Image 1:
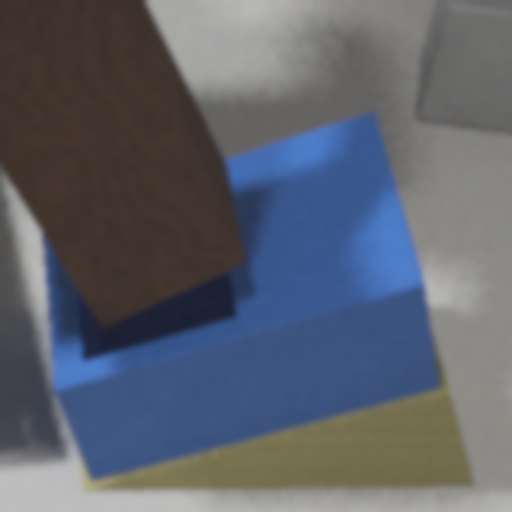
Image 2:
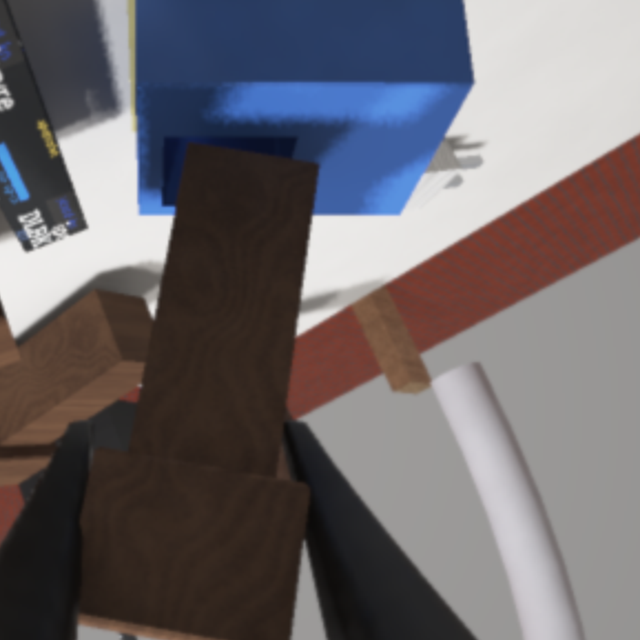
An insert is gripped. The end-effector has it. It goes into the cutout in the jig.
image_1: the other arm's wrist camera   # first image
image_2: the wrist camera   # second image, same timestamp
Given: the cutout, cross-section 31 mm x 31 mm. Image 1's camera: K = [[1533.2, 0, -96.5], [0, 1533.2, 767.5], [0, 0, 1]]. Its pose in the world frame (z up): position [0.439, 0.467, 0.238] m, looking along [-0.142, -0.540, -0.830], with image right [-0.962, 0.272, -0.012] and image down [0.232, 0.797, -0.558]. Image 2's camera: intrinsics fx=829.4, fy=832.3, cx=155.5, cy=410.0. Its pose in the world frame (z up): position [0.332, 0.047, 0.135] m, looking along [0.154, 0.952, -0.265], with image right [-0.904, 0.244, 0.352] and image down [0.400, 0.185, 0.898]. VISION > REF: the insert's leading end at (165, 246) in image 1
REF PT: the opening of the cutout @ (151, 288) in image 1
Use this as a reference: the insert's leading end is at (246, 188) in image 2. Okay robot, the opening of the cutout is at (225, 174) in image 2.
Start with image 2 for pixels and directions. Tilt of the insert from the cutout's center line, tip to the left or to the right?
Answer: Right
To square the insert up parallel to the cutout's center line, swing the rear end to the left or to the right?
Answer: Right
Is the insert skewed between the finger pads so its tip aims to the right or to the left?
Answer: Right
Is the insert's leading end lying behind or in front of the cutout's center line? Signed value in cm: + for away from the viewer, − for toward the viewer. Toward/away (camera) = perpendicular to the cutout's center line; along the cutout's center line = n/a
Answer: -0.3
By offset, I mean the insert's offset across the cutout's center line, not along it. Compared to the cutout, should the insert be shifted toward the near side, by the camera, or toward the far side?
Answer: Toward the far side, 3 mm.
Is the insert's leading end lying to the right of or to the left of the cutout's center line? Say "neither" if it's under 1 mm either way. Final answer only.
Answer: Right
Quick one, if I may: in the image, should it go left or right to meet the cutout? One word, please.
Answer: left
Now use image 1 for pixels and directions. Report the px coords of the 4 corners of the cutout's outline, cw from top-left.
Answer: (72, 262), (218, 216), (237, 317), (82, 362)
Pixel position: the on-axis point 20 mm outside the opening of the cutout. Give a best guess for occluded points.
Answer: (127, 208)
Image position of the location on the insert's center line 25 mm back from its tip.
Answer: (111, 151)
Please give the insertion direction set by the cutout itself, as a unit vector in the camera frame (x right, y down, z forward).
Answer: [0.36, 0.52, 0.77]
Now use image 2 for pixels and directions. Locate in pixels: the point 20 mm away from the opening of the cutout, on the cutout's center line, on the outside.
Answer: (227, 247)
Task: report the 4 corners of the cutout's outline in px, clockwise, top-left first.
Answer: (163, 136), (298, 136), (278, 206), (161, 206)
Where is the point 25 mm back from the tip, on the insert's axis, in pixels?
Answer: (230, 282)
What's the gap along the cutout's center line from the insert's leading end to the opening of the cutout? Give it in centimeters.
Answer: 0.6 cm
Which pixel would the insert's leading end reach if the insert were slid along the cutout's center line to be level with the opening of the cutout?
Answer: (245, 166)
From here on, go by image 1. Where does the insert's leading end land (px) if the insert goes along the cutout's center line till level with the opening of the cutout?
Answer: (172, 270)
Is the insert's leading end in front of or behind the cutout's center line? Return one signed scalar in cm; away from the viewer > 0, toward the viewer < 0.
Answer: 0.3
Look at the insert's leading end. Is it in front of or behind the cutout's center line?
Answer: Behind
